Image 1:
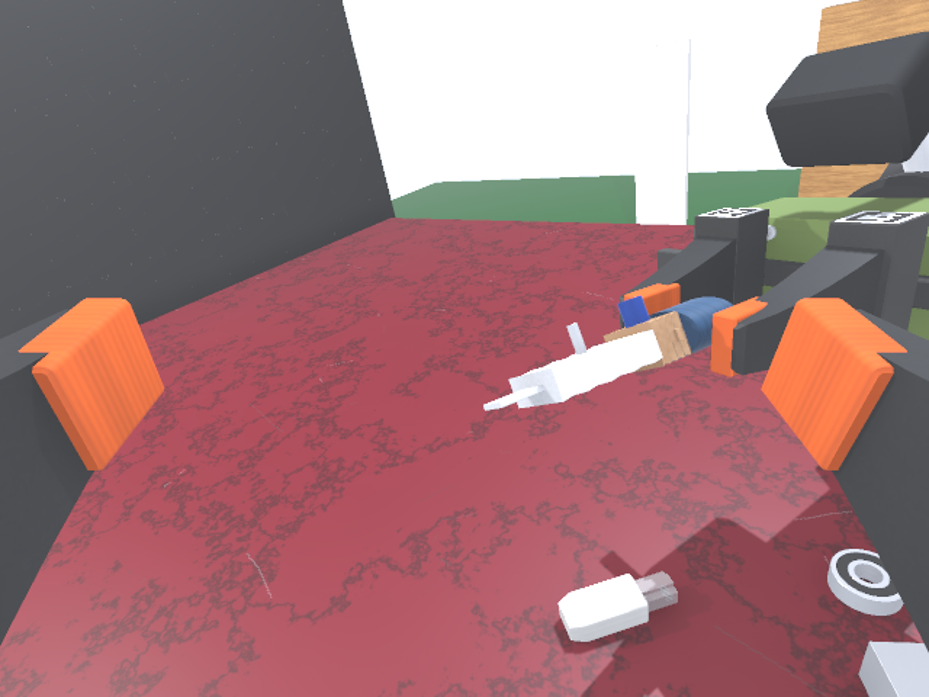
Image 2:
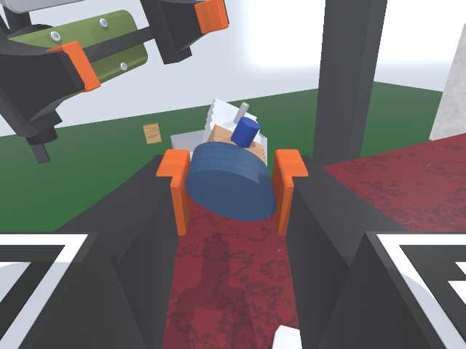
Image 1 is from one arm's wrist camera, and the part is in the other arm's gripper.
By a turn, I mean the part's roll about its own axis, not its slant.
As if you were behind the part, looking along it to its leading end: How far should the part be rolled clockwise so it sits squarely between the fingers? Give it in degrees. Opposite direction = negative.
-25
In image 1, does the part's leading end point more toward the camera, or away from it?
toward
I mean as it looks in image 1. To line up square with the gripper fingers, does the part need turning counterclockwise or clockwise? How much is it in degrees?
25° clockwise
